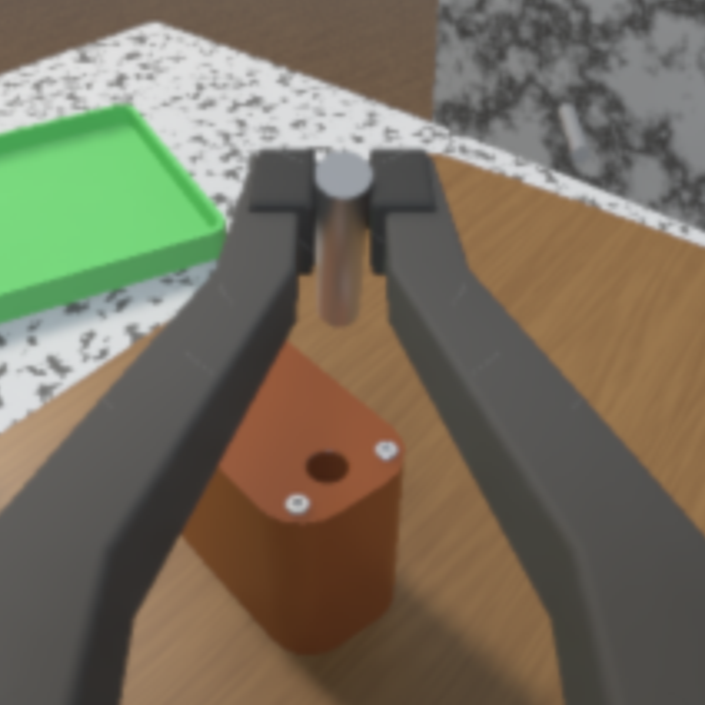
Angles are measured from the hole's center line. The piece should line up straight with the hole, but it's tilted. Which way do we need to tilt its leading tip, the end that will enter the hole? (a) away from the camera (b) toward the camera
b
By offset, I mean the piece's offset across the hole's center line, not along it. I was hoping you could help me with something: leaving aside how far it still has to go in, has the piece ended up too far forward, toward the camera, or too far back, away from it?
back
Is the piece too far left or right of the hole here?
right
